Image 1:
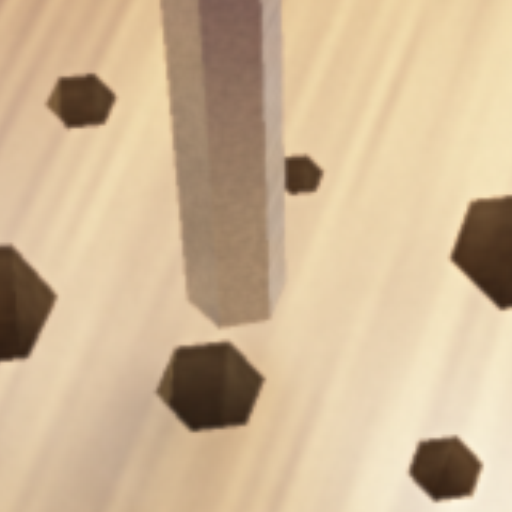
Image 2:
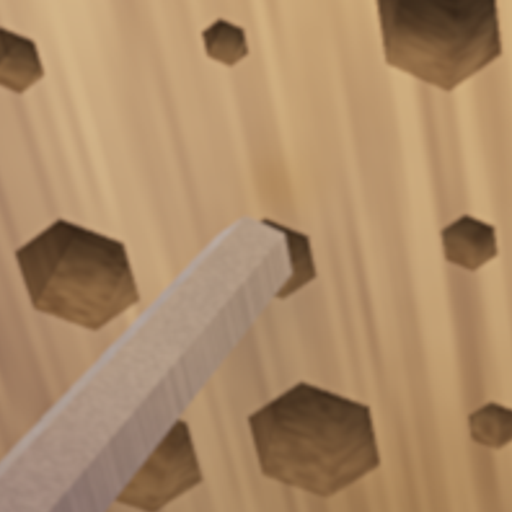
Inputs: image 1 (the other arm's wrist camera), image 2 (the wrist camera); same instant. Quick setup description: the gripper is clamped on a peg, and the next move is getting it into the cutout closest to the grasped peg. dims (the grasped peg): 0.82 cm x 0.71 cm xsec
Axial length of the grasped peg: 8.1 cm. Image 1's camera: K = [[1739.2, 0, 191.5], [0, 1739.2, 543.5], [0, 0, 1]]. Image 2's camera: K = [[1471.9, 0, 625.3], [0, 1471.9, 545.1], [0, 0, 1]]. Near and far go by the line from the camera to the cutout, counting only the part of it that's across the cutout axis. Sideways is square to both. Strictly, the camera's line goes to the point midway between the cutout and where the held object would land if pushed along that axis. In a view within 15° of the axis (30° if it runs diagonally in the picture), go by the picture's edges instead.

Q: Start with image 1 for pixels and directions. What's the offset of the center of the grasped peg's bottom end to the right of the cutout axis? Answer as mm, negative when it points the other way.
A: 1.1
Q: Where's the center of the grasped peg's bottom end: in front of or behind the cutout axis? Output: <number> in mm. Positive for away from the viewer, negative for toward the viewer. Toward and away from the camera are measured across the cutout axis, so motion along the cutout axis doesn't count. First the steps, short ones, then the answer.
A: Image 1: tip at (236, 294), cutout at (210, 385)
Image 2: tip at (255, 253), cutout at (274, 259)
Let g be the gap along the axis, d the offset away from image 1's camera, and s the offset to the right in image 1
s ≈ 1.1 mm
In image 1 it looks 7.6 mm out along the axis: 0.48 g + 0.88 d - 0.01 s = 7.6
In image 2 it looks -0.1 mm out along the axis: 0.46 g - 0.69 d - 0.56 s = -0.1
Solving: g = 7.8 mm, d = 4.4 mm
=> 4.4
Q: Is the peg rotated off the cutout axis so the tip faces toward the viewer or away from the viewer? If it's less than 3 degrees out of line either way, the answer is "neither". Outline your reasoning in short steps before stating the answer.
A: Tip at (236, 294)
30 mm back along its center line: (221, 7)
If it were straight, that would be at (271, 55)
The difference has a component of 46.1 px away from the viewer
At about 12.06 px/mm, that's 46.1 / 12.06 = 3.8 mm
Its back end leans asin(3.8 / 30) = 7° that way, so its tip points toward the viewer
=> toward
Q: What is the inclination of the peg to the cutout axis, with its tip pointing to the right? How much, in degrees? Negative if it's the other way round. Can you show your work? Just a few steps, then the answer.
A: Tip at (236, 294)
30 mm back along its center line: (221, 7)
If it were straight, that would be at (271, 55)
The difference has a component of 55.6 px to the left
At about 15.07 px/mm, that's 55.6 / 15.07 = 3.7 mm
Its back end leans asin(3.7 / 30) = 7° that way, so its tip points to the right
=> 7
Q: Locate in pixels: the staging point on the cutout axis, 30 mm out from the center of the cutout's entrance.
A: (237, 178)
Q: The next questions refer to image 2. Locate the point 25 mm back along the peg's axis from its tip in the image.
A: (167, 355)
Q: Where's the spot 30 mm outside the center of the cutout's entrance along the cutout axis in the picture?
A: (231, 404)
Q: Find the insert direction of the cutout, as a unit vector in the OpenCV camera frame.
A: [-0.06, -0.60, 0.80]
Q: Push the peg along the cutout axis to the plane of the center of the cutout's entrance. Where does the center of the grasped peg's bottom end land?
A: (266, 220)
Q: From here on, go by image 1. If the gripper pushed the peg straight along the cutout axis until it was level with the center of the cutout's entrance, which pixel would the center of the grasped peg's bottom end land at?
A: (229, 343)
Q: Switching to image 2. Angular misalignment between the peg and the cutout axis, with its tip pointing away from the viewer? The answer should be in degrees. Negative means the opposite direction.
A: 1
